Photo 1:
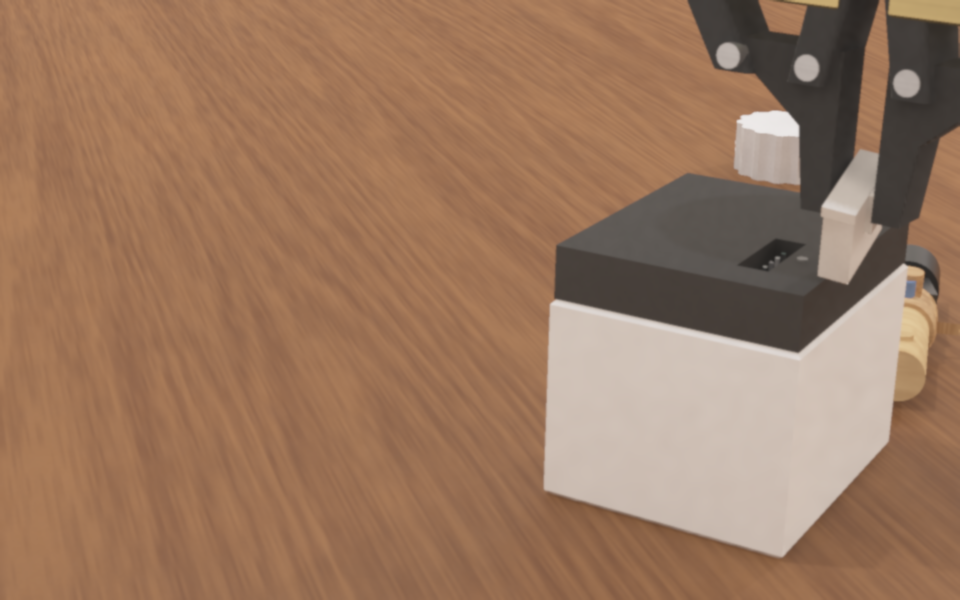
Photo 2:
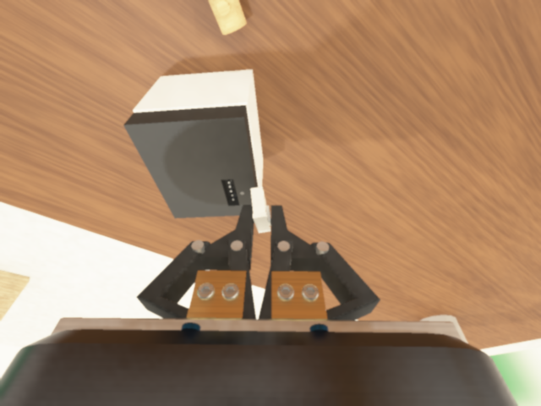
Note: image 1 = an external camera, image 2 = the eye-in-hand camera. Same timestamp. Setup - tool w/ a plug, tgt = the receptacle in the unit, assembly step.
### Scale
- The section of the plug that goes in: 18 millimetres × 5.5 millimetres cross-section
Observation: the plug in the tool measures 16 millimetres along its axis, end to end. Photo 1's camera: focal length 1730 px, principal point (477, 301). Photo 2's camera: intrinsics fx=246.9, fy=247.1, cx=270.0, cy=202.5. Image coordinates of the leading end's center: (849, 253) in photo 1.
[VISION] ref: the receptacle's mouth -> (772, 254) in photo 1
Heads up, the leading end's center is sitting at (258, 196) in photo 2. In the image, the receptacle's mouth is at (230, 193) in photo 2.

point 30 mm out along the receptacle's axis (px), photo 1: (785, 94)
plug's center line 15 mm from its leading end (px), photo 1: (857, 184)
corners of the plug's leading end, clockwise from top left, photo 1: (852, 222), (881, 230), (847, 285), (817, 277)
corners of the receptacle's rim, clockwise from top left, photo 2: (220, 179), (233, 179), (239, 205), (228, 206)
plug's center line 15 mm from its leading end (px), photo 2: (262, 223)
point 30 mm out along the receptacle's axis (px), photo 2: (222, 242)
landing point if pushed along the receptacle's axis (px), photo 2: (259, 191)
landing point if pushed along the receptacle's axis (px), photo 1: (848, 269)

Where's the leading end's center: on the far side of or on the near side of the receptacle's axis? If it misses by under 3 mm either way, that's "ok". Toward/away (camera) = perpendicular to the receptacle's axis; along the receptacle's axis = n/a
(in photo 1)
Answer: near side

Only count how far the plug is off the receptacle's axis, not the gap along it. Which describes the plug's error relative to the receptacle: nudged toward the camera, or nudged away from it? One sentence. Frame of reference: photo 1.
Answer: It's nudged toward the camera.

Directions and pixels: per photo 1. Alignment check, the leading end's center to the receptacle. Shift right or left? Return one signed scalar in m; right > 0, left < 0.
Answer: -0.0138

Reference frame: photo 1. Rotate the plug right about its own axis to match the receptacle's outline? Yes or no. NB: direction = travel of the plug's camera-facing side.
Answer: no

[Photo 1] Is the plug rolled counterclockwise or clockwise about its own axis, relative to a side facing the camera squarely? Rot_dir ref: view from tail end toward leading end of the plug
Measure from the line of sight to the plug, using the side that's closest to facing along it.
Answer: clockwise

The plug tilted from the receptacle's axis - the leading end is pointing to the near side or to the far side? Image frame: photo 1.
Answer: far side

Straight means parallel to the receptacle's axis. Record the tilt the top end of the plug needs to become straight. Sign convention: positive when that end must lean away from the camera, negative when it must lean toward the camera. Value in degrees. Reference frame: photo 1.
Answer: 18°

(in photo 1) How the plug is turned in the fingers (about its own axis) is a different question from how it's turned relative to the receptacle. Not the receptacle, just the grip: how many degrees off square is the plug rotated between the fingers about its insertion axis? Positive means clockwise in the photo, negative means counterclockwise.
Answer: -5°

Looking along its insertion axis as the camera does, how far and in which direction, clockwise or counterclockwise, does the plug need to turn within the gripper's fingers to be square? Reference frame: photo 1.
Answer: It needs to turn 5° clockwise in the fingers.
